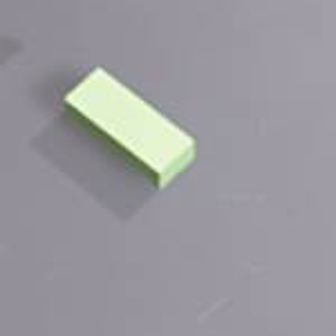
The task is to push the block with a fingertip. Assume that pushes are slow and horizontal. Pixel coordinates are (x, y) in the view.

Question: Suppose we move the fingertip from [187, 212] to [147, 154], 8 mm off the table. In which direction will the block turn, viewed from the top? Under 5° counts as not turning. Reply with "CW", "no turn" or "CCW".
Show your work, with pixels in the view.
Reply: In the view, it goes mostly up.
The center of mass is at [129, 128].
The push's line passes through the center of mass.
Pushing up, through the center of mass, slides it with almost no turn.
Answer: no turn
